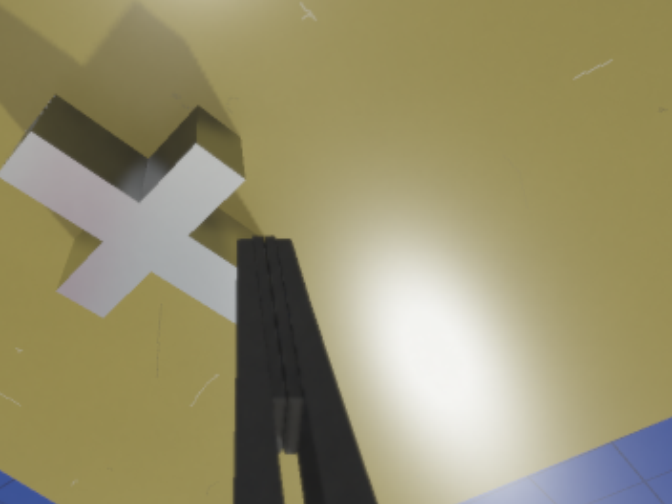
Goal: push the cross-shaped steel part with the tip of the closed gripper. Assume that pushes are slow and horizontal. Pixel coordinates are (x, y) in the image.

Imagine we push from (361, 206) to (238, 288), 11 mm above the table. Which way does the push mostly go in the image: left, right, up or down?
left

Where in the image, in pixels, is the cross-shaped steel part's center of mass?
(149, 213)

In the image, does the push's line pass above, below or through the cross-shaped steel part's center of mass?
Below it

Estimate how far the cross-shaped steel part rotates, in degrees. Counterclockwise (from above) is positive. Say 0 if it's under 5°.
-22
